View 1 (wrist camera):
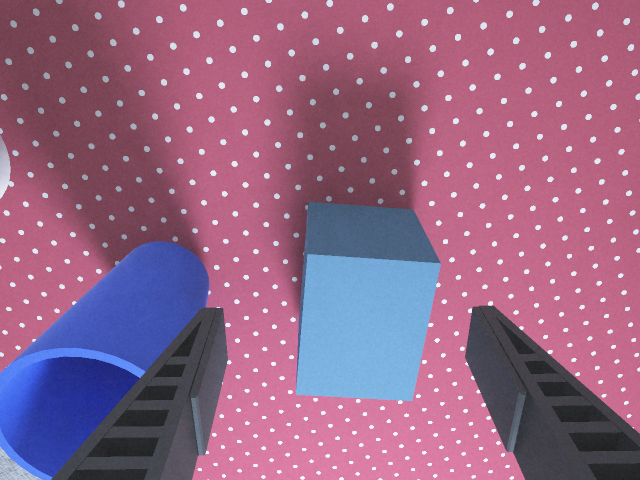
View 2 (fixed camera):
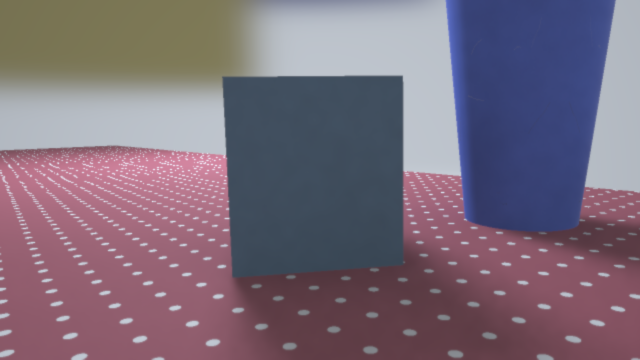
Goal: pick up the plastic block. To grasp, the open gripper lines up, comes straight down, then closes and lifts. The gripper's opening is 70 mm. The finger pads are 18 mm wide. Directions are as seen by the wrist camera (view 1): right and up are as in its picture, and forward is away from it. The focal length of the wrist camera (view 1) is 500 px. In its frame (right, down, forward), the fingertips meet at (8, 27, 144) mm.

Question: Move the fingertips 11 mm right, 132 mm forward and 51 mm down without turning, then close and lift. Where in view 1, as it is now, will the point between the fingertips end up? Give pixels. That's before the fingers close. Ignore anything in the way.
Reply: (355, 380)

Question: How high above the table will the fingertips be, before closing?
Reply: 23 mm

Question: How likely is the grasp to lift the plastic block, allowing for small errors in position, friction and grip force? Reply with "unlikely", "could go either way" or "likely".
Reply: unlikely

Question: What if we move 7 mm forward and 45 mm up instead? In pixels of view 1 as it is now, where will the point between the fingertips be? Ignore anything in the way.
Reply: (346, 179)

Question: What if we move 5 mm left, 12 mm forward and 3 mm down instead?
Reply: (329, 336)

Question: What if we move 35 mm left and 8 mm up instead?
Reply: (225, 306)

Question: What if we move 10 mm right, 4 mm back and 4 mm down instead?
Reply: (382, 348)
